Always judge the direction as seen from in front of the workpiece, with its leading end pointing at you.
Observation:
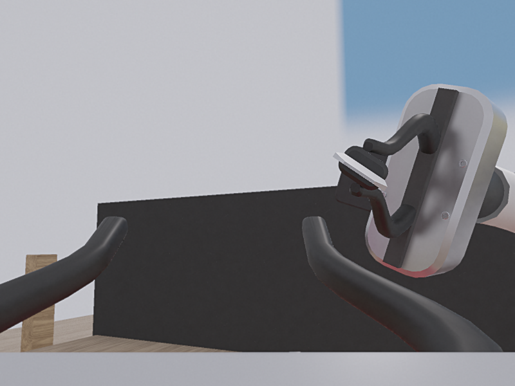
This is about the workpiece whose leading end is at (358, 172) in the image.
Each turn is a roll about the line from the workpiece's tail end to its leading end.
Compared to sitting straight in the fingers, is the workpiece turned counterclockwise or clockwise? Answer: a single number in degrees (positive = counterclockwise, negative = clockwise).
-18
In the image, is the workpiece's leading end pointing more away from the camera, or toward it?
toward
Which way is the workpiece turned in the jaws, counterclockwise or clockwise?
clockwise
